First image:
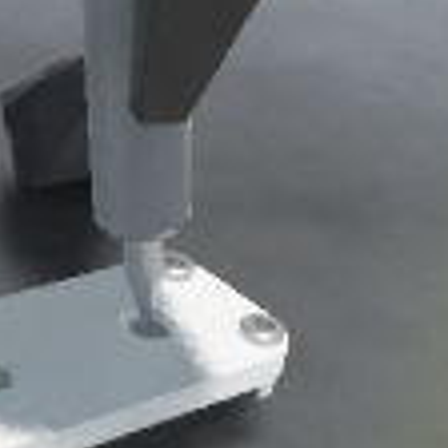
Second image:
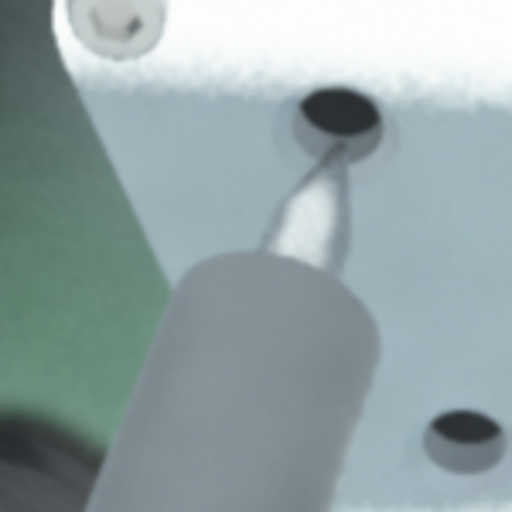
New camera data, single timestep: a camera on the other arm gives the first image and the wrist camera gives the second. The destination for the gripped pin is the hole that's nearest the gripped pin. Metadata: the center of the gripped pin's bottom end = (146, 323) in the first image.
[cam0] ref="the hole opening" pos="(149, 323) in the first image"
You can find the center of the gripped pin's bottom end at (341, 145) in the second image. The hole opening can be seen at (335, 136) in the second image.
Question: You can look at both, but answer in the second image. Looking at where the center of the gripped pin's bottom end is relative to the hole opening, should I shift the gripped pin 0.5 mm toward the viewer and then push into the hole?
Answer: No. Swing the gripped pin's tail end 6° to the right and 10° toward the viewer, pivoting on its tip. Then make that move, and guide it straight in.
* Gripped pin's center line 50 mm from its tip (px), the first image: (133, 8)
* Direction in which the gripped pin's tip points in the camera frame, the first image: [0.11, 0.91, 0.40]
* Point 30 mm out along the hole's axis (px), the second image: (285, 405)
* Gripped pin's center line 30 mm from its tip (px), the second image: (228, 461)
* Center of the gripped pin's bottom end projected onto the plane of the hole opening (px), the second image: (341, 144)
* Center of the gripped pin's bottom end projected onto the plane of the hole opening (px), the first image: (146, 324)
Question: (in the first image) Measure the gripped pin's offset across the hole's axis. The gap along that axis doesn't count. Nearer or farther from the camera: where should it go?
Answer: farther
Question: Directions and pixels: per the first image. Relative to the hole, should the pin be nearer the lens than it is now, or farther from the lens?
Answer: Farther
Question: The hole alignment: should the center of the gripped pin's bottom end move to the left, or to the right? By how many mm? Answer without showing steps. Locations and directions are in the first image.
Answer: Right, 0.4 mm
